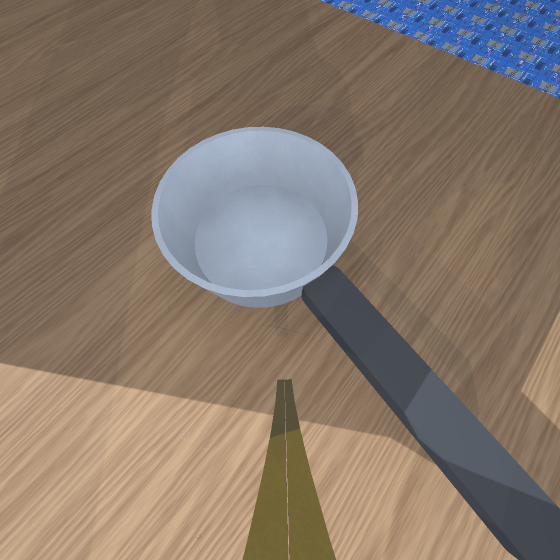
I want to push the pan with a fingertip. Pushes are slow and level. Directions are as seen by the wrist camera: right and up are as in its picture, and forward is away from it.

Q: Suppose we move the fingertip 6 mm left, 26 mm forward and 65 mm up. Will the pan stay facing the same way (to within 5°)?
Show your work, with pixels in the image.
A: The push goes from (284, 390) to (273, 258).
In the image, it goes mostly up.
The center of mass is at (270, 240). Projected to the push's height, it's at (270, 232).
The push's line passes through the center of mass.
Pushing up, through the center of mass, slides it with almost no turn.
Answer: Yes

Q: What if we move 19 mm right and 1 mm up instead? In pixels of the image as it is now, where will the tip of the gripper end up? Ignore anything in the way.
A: (324, 388)

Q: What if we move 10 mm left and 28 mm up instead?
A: (264, 332)
